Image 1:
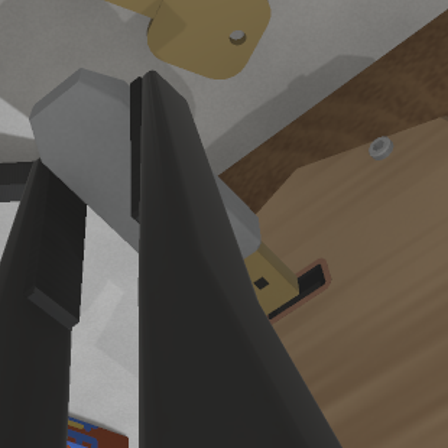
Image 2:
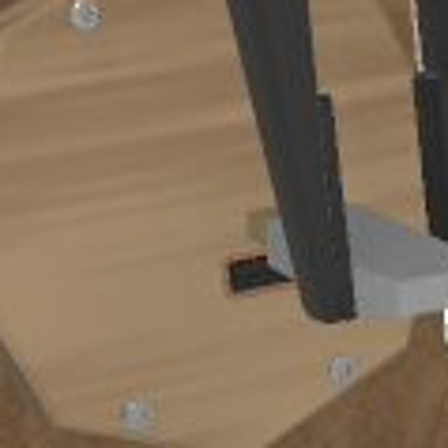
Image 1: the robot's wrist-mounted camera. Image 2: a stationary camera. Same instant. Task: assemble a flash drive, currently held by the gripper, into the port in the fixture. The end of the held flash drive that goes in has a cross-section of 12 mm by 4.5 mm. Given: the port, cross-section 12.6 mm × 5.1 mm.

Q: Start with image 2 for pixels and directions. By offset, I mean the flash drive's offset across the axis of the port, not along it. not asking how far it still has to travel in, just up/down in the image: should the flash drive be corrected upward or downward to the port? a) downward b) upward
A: a
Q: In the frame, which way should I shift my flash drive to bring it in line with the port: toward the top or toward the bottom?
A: bottom
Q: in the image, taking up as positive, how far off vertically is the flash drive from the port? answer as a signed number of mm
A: +9 mm
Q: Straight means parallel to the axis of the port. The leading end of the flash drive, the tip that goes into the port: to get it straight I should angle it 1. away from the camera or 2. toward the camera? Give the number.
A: 1
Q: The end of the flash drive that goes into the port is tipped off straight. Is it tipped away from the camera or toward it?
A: toward
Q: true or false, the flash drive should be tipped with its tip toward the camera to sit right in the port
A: false
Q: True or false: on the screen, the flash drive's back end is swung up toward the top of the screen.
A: False
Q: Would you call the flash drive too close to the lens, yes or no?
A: Yes
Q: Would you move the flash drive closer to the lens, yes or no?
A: No
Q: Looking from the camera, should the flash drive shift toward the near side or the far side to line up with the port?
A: Far side
